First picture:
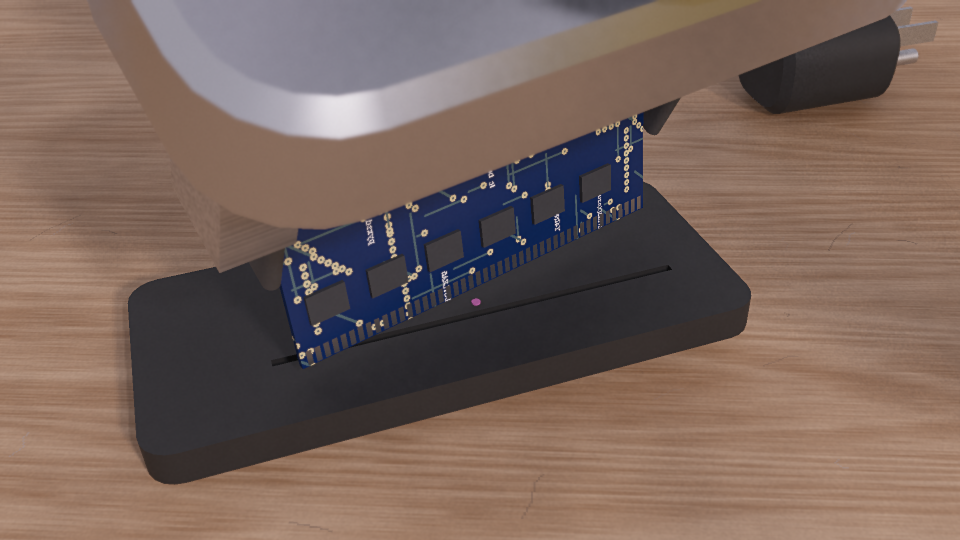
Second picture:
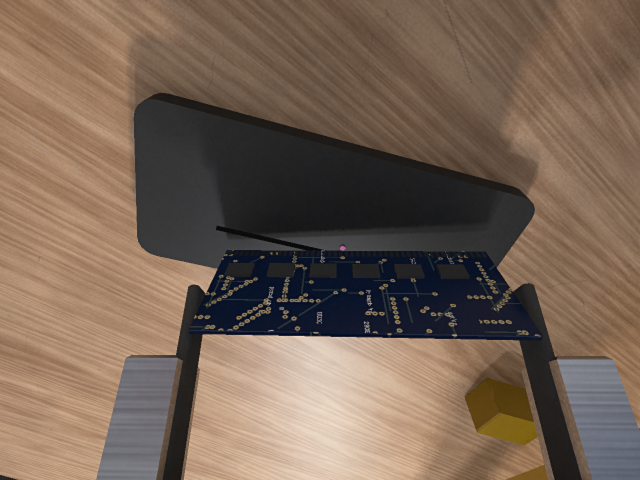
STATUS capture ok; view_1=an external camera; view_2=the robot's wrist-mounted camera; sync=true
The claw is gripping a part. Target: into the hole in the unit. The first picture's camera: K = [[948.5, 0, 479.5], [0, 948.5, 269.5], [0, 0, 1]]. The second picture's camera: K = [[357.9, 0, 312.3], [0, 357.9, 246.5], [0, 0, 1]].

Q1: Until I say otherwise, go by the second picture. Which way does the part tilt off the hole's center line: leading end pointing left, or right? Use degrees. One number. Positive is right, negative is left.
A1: +1
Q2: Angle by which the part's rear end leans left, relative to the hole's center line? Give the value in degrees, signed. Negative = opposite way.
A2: +1
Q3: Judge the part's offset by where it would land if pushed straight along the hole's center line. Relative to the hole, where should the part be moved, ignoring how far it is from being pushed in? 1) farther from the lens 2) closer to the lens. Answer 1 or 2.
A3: 1
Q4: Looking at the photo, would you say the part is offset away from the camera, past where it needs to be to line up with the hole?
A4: No
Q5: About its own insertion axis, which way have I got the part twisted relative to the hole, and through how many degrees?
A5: Counterclockwise, through 16 degrees.
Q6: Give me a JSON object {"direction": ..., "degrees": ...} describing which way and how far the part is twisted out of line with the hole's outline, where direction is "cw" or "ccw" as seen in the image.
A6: {"direction": "ccw", "degrees": 16}
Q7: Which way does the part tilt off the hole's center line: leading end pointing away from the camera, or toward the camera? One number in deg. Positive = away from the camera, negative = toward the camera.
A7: +4
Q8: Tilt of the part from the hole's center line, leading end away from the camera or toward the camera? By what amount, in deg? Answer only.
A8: Away, 4°
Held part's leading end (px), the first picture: [486, 280]
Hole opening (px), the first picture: [481, 312]
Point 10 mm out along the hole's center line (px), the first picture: [480, 276]
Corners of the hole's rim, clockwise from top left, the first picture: [279, 358], [660, 266], [665, 271], [281, 364]
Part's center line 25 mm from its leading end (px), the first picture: [476, 183]
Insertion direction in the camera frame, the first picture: [0.03, 0.80, 0.59]
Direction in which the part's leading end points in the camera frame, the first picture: [0.09, 0.83, 0.56]
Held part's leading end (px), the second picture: [353, 252]
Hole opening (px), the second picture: [339, 255]
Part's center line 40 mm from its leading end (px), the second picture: [360, 332]
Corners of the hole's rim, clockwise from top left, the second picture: [221, 226], [449, 278], [446, 282], [221, 231]
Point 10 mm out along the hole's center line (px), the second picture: [340, 272]
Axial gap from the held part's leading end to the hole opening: 4 mm
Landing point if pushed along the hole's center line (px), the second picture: [352, 245]
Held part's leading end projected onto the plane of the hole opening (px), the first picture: [487, 294]
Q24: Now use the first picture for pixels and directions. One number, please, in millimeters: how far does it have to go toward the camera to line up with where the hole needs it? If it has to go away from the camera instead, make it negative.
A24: +6 mm
